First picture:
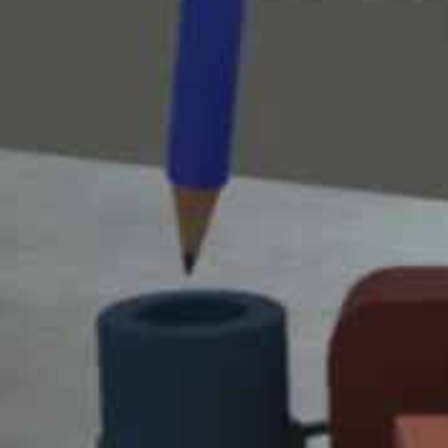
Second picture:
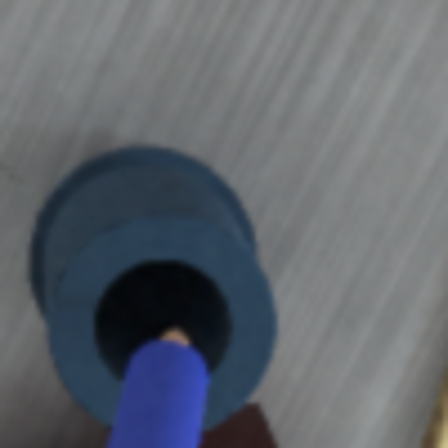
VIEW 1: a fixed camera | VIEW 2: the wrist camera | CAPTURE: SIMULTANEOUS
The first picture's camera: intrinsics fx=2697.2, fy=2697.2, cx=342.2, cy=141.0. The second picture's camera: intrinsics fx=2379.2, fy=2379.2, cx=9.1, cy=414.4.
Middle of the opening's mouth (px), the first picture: (191, 312)
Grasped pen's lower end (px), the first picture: (188, 274)
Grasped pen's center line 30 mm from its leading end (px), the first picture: (205, 79)
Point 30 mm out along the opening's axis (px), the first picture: (183, 109)
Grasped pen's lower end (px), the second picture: (176, 331)
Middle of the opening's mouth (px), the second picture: (162, 327)
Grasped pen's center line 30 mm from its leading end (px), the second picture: (156, 429)
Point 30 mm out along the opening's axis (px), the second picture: (178, 382)
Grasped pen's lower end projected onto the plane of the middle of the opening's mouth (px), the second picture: (173, 322)
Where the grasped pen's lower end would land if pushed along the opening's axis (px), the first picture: (189, 309)

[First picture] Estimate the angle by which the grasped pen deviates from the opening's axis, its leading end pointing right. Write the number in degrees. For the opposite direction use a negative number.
-7

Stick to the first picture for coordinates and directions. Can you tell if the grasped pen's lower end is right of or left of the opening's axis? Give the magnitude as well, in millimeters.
Left, 0.3 mm

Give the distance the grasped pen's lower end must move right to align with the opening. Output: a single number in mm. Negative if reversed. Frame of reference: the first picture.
0.3

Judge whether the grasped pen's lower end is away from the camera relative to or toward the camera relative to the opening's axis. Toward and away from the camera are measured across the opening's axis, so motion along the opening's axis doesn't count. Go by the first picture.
Away

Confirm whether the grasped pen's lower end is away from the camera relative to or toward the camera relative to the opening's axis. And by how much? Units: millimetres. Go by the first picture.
Away, 1.4 mm

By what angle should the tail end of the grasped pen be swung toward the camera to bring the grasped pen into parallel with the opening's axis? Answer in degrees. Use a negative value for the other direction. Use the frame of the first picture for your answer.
-9

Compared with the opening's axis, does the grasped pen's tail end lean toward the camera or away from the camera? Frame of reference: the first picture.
Toward

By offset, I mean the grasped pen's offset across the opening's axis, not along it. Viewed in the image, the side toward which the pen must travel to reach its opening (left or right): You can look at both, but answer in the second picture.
Left
